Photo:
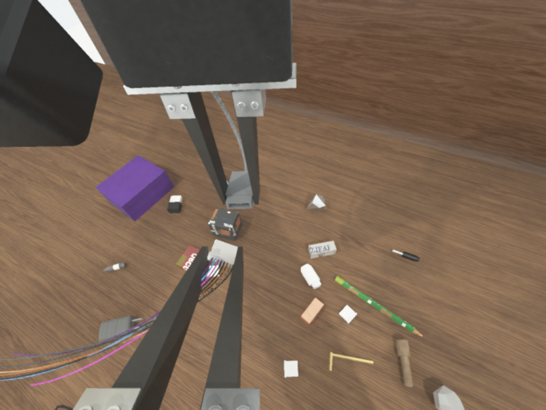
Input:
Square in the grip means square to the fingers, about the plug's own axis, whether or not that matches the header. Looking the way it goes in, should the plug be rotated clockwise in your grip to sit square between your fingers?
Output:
No
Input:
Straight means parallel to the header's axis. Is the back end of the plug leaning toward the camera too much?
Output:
Yes
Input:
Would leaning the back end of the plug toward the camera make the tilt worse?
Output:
Yes
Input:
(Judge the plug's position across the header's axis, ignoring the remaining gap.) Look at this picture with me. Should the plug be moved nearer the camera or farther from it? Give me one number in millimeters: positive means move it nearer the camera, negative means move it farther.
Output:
-13.4 mm
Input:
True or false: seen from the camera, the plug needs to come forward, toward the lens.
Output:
False
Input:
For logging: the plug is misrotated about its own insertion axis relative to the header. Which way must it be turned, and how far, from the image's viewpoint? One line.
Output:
counterclockwise 28 degrees
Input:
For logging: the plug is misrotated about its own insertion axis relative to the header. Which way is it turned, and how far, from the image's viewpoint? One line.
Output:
clockwise 28 degrees
